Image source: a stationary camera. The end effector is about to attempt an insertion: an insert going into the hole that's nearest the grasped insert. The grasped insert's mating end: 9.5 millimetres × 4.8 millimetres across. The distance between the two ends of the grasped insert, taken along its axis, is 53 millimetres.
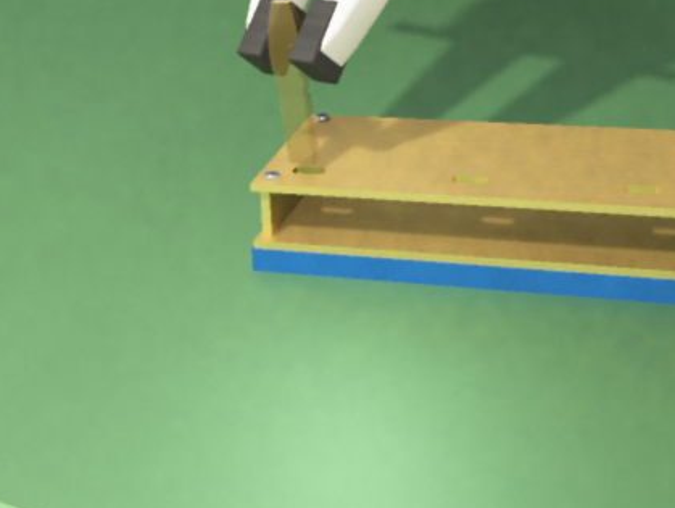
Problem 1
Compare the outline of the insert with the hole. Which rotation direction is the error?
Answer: Clockwise
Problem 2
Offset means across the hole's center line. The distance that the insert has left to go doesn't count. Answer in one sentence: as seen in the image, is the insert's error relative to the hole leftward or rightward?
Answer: Its error is leftward.
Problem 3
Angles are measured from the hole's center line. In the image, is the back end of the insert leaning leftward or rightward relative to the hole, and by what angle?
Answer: Leftward, 5°
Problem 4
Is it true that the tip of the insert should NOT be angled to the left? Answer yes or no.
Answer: no
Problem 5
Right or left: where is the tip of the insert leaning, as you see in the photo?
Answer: right
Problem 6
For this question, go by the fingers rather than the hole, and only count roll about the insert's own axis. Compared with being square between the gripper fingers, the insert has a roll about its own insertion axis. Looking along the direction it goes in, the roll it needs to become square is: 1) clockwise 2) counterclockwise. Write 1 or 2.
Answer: 1
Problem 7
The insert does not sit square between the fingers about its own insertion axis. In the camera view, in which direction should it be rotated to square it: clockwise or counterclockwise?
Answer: Clockwise
